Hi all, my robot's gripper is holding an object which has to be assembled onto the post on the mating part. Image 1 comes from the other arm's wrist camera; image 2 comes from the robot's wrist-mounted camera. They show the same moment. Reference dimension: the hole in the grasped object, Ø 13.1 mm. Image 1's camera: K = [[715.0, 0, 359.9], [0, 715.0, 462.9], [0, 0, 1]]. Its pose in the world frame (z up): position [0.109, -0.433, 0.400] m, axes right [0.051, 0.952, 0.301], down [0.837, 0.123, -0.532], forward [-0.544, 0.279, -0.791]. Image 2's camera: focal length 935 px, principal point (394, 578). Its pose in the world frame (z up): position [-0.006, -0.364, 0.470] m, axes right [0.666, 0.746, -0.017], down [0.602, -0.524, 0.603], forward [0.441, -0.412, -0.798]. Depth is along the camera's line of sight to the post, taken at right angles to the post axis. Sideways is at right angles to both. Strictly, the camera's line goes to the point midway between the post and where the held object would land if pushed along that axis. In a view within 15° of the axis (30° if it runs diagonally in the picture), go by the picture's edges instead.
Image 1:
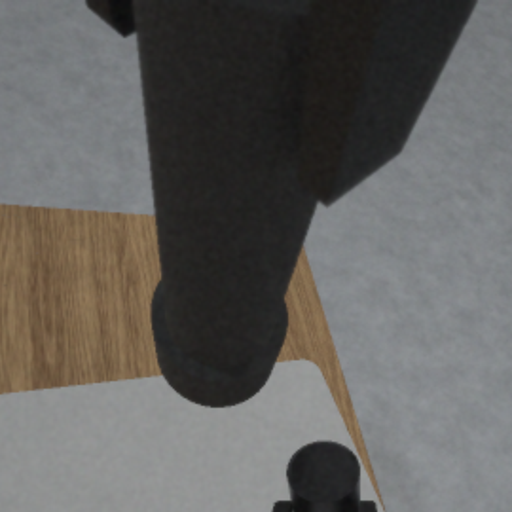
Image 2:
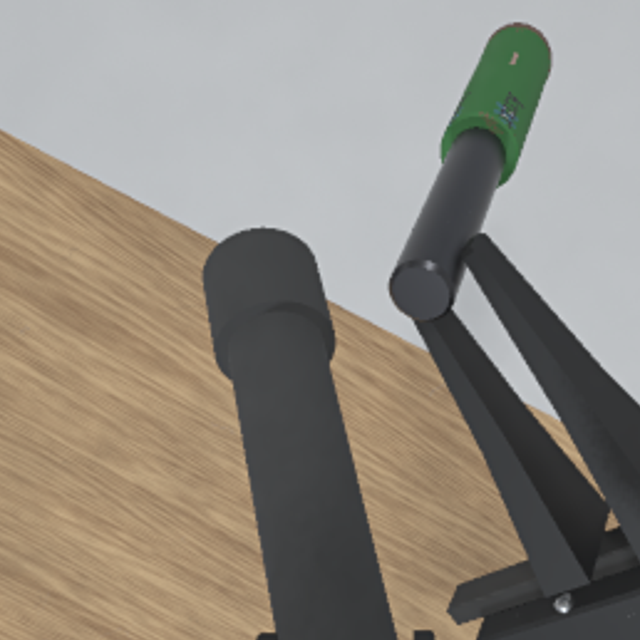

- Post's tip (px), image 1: (323, 467)
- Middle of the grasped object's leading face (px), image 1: (216, 350)
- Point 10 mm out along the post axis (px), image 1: (320, 434)
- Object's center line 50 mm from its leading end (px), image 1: (231, 224)
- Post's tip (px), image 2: (420, 294)
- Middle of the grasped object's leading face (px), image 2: (260, 275)
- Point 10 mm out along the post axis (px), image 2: (408, 324)
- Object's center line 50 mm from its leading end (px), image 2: (305, 490)
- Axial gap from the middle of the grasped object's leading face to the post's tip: 6.4 mm
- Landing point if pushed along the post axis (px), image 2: (271, 257)
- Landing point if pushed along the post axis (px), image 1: (222, 373)

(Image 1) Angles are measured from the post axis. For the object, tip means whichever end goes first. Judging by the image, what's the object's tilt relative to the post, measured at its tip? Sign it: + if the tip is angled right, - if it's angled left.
-8.0°

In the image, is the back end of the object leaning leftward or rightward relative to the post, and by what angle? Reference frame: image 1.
Rightward, 8.0°

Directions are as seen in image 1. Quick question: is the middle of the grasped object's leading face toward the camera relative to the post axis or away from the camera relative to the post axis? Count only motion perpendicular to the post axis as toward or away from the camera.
Away

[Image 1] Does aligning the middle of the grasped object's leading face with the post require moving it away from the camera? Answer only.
No

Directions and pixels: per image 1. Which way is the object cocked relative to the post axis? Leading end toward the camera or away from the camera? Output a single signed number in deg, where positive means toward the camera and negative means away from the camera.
-26.9

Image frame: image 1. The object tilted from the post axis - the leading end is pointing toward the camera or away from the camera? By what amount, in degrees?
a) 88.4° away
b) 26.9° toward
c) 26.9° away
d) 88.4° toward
c
